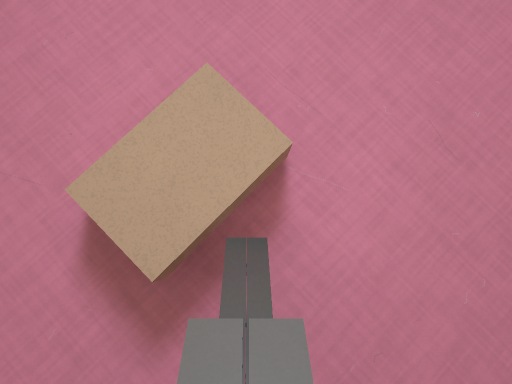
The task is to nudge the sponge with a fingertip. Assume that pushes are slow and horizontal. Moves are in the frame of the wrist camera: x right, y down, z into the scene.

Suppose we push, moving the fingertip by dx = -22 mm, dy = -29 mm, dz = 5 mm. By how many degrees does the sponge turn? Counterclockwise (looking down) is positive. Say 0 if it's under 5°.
0
